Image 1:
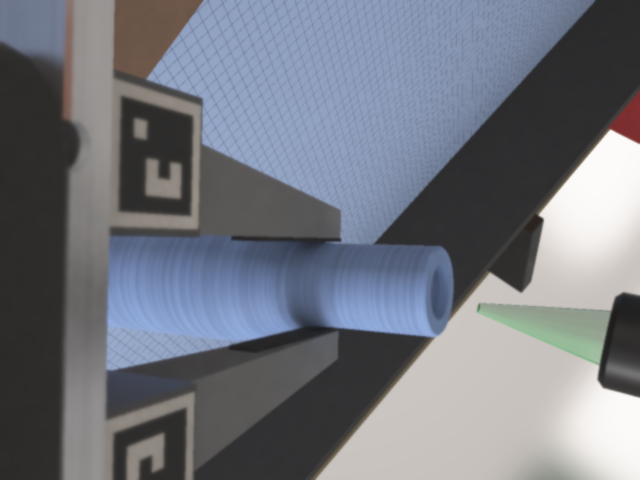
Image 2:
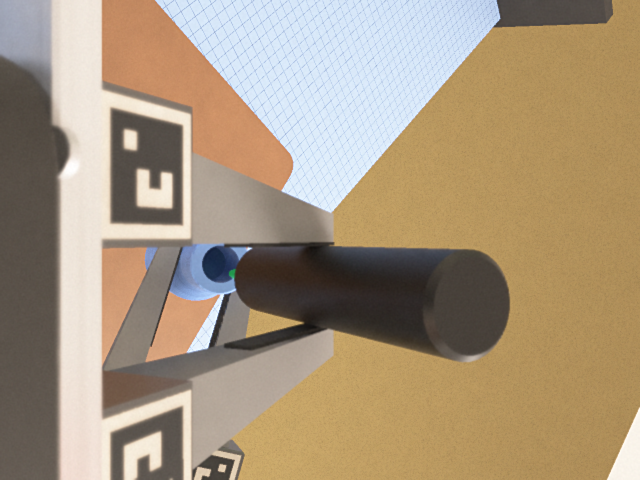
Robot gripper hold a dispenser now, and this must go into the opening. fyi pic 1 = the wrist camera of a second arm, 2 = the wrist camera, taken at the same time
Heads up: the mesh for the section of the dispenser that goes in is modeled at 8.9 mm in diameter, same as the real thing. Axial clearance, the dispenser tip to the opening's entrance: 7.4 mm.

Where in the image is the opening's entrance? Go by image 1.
(440,291)

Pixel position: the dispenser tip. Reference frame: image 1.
(478,307)

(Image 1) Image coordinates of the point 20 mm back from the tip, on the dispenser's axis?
(603,337)

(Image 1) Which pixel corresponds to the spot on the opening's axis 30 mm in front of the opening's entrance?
(624,303)

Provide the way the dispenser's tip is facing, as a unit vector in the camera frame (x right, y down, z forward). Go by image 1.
[-0.88, -0.19, 0.44]

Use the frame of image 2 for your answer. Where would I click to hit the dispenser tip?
(232,273)

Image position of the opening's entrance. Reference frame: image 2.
(220,264)

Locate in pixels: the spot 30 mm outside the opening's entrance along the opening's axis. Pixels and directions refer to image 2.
(244,266)

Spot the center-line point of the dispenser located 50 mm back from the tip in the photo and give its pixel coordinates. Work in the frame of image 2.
(326,286)

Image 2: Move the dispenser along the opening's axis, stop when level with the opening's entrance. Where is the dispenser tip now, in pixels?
(226,272)

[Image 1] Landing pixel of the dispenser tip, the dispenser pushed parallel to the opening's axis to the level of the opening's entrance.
(436,304)

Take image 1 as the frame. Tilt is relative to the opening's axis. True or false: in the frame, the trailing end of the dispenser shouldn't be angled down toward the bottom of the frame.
True

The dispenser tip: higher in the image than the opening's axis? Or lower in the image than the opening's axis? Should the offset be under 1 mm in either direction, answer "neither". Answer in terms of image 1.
Lower

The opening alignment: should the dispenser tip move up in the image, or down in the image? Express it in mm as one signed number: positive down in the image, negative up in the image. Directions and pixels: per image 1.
-2.4

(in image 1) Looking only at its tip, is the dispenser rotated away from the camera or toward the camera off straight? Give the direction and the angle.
Toward the camera, 3°

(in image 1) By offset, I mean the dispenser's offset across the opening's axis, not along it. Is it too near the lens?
Yes

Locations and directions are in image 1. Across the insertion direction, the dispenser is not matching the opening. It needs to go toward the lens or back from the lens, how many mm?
Back from the lens, 1.5 mm.

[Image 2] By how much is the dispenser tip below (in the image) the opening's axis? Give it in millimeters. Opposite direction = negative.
2.3

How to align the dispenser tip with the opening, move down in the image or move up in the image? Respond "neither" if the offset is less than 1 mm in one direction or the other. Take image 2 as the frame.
Up

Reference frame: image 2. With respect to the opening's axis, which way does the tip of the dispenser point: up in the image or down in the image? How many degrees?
Up, 1 degree
